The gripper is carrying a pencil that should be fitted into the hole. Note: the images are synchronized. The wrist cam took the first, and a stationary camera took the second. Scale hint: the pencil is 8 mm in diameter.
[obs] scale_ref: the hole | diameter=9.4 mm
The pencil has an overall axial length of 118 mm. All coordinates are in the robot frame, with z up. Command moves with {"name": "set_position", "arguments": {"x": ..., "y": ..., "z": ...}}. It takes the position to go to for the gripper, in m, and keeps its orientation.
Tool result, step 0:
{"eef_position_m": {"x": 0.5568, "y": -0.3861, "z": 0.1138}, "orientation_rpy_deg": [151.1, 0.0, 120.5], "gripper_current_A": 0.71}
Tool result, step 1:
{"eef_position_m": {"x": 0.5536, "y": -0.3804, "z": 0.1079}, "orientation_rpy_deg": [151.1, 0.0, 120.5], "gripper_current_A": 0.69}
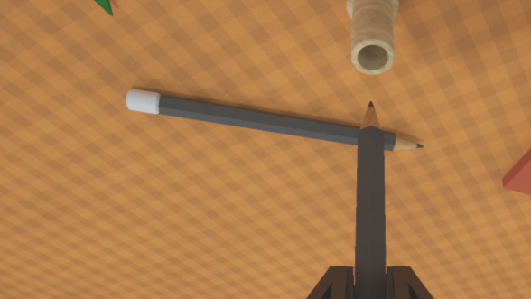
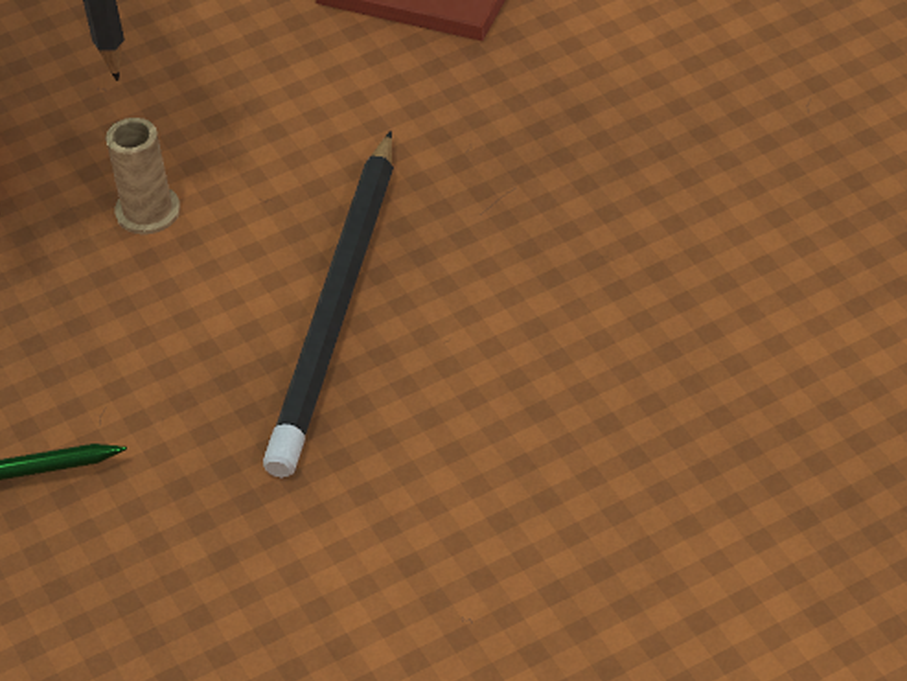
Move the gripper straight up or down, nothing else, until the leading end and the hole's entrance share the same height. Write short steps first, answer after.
Now at {"x": 0.5536, "y": -0.3804, "z": 0.1079}
Move by {"x": 0.0000, "y": 0.0000, "z": -0.0194}
x: 0.5536 + 0.0000 = 0.5536
y: -0.3804 + 0.0000 = -0.3804
z: 0.1079 - 0.0194 = 0.0885
=> {"name": "set_position", "arguments": {"x": 0.5536, "y": -0.3804, "z": 0.0885}}
